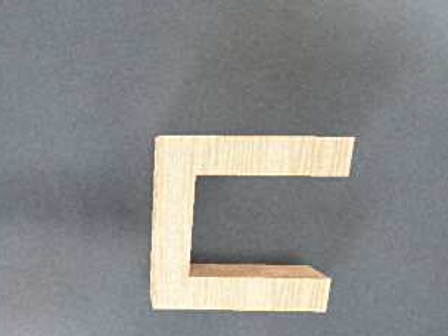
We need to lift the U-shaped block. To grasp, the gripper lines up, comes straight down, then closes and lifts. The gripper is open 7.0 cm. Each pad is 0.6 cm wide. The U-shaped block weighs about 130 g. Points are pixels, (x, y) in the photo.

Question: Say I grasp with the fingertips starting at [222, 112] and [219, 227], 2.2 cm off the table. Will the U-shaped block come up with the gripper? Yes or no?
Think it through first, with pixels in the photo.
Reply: Way in: clear.
The fingers overlap it by 1.1 cm from their tips.
Width at the pads: 2.2 cm
Once gripped, the pads press on it head-on.
Weight: about 130 g
Center of mass: [224, 223], 4.5 cm horizontally from the middle of where it's gripped
The pads can hold that.
Answer: Yes
